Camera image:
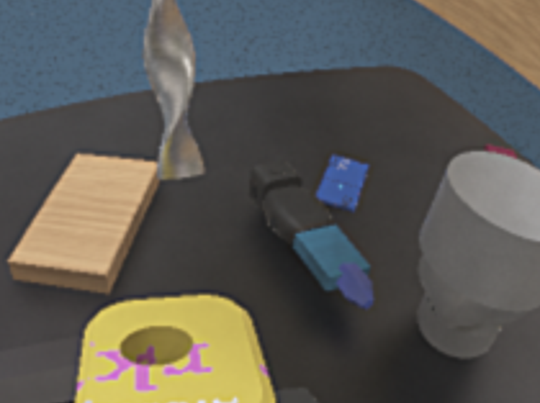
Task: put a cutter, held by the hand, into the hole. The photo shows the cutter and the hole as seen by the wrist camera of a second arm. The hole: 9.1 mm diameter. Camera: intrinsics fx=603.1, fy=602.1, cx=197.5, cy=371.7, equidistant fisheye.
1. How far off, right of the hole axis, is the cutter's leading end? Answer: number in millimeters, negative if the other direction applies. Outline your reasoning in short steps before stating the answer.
Leading end at [180, 175], hole at [156, 344]
Gap along the axis ≈ 11.9 mm
Pushed straight in, it lands at [184, 243]
Its miss has a component of 34.5 px right
Scale that way ≈ 6.97 px/mm
Offset = 34.5 / 6.97 = 4.9 mm
=> 4.9
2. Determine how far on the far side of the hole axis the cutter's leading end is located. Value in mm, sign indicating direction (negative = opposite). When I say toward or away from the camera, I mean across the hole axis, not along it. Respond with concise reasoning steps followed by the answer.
Leading end at [180, 175], hole at [156, 344]
Gap along the axis ≈ 11.9 mm
Pushed straight in, it lands at [184, 243]
Its miss has a component of 97.3 px away from the camera
Scale that way ≈ 3.19 px/mm
Offset = 97.3 / 3.19 = 30.5 mm
=> 30.5
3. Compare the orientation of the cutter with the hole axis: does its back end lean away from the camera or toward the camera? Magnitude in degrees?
away, 3°
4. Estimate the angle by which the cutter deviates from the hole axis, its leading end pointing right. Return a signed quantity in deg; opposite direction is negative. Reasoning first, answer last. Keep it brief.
Leading end at [180, 175]
20 mm back along its center line: [168, 50]
If it were straight, that would be at [174, 50]
The difference has a component of 5.2 px left
At about 6.79 px/mm, that's 5.2 / 6.79 = 0.8 mm
Its back end leans asin(0.8 / 20) = 2° that way, so its leading end points right
=> 2
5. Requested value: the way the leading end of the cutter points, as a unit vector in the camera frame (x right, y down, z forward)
[0.08, 0.84, 0.54]
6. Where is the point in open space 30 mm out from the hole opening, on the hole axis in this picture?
[135, 96]
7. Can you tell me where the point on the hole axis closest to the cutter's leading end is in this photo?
[148, 256]
